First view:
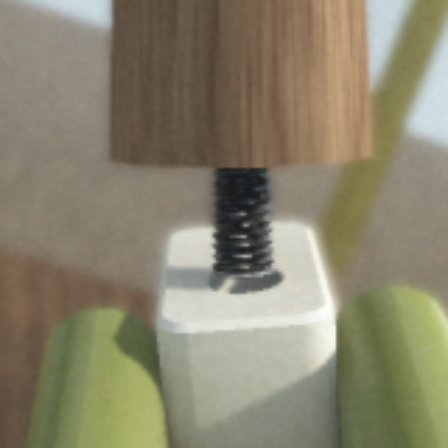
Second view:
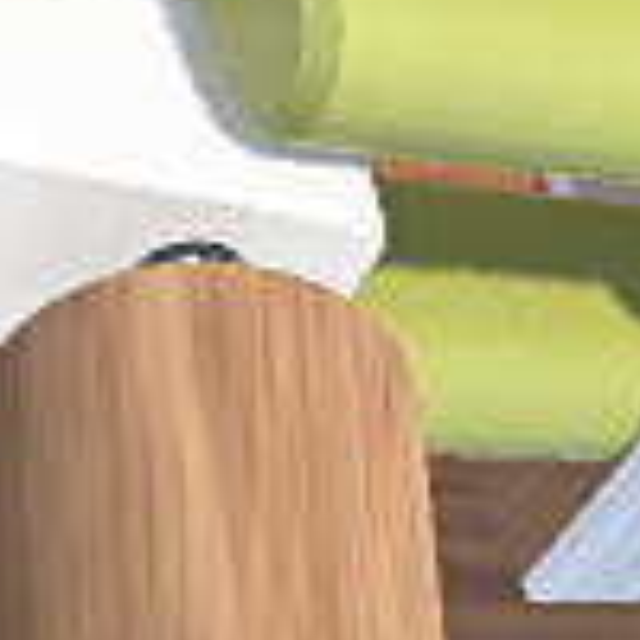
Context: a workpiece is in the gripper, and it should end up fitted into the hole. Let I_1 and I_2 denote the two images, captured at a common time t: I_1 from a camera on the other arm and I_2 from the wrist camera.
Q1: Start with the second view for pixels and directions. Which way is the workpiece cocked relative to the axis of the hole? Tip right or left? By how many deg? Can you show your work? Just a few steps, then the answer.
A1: Tip at [185, 293]
20 mm back along its center line: [202, 556]
If it were straight, that would be at [250, 579]
The difference has a component of 41.5 px left
At about 19.32 px/mm, that's 41.5 / 19.32 = 2.1 mm
Its tail end leans asin(2.1 / 20) = 6° that way, so its tip points right
Answer: 6° right

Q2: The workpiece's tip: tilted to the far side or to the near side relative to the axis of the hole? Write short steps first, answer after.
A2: If it were straight, the workpiece would be seen about 50° from end-on
It's seen about 42° from end-on
Its tail end leans 50 - 42 = 8° to the near side, so its tip points to the far side
Answer: far side
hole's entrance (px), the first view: [244, 279]
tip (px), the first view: [243, 272]
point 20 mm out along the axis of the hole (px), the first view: [229, 68]
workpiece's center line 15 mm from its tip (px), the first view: [240, 111]
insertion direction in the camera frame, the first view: [0.05, 0.97, 0.24]
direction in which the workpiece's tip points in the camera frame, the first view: [0.01, 1.00, 0.07]
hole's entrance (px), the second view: [185, 285]
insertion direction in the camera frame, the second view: [-0.22, -0.85, 0.48]
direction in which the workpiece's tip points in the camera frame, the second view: [-0.11, -0.79, 0.60]
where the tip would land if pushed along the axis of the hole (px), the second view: [183, 285]
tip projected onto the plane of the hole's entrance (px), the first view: [243, 278]

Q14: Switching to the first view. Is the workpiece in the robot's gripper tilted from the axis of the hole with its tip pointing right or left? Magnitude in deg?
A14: 3° left
